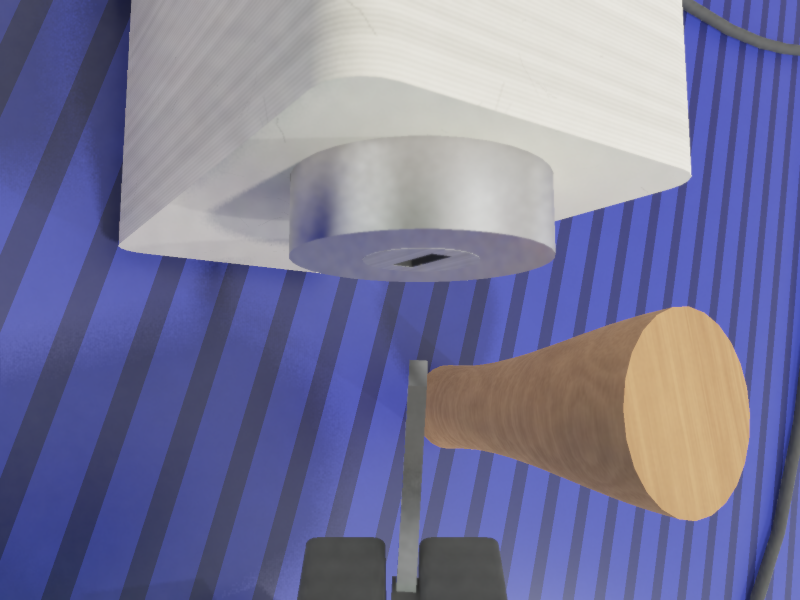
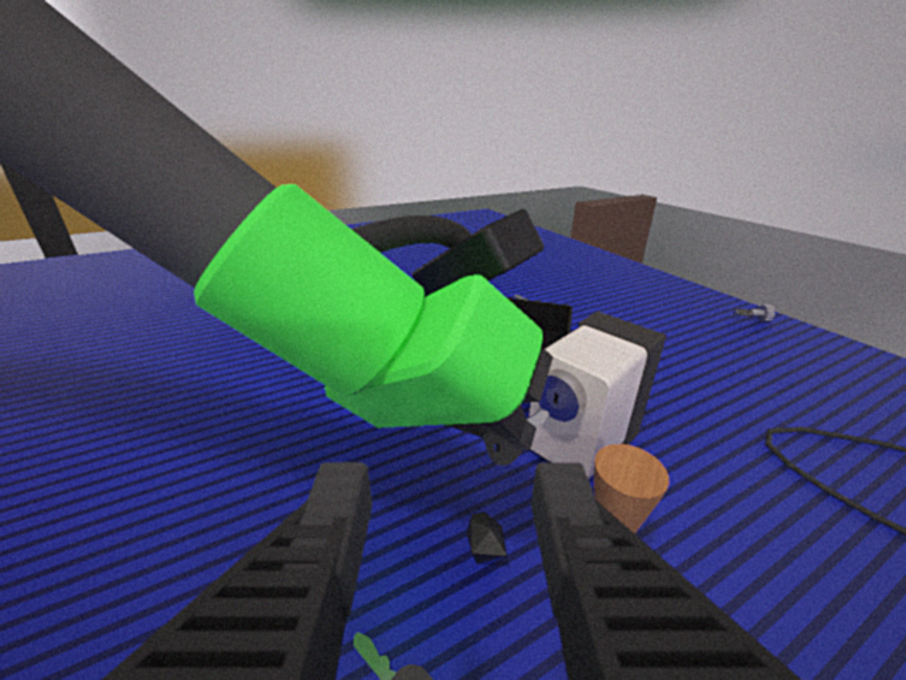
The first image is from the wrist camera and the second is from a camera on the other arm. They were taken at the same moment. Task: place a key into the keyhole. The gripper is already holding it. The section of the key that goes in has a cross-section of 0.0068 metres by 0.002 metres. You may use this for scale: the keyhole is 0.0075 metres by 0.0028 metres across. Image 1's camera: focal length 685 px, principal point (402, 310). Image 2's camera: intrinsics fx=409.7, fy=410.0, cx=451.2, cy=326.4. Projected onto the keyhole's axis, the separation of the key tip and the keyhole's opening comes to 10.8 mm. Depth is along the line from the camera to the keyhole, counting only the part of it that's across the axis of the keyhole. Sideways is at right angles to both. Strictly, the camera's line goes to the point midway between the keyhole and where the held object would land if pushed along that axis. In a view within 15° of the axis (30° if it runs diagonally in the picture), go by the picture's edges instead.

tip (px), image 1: (418, 361)
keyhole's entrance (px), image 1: (421, 260)
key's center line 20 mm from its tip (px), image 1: (407, 545)
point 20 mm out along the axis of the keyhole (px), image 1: (421, 446)
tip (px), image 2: (547, 413)
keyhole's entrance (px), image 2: (555, 398)
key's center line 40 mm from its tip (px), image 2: (495, 447)
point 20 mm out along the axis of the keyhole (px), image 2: (534, 414)
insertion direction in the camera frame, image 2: [0.72, -0.32, 0.62]
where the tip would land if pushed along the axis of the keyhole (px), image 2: (558, 404)
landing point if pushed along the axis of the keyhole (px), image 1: (418, 266)
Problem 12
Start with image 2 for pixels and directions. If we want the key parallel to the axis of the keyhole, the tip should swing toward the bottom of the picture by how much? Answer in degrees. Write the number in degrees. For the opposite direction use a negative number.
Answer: -4
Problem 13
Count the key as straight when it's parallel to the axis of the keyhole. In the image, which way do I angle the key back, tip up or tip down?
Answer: Tip up
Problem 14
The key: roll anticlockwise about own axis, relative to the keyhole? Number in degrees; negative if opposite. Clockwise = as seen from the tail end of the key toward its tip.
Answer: +34
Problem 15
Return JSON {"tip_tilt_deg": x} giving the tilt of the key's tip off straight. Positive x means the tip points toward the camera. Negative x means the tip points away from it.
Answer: {"tip_tilt_deg": 2}
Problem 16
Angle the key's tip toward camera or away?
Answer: away
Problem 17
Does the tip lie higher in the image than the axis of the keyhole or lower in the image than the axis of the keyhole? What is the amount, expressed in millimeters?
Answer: lower, 3.3 mm
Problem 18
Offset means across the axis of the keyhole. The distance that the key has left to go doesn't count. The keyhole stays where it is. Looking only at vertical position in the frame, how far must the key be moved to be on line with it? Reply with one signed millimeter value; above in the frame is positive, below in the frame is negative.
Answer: +3.3 mm
